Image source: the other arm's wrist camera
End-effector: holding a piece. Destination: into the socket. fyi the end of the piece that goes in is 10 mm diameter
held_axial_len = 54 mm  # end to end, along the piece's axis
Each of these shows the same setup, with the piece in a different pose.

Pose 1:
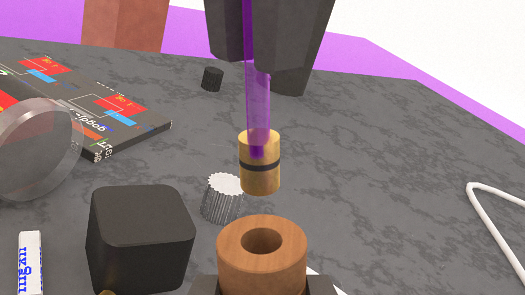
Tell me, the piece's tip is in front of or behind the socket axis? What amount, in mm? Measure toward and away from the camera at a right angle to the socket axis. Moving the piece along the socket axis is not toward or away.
0.0 mm

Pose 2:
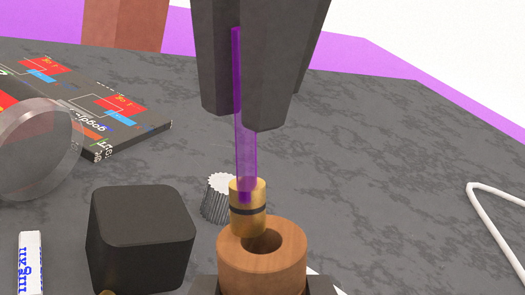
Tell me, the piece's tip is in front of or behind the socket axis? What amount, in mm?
4.2 mm behind
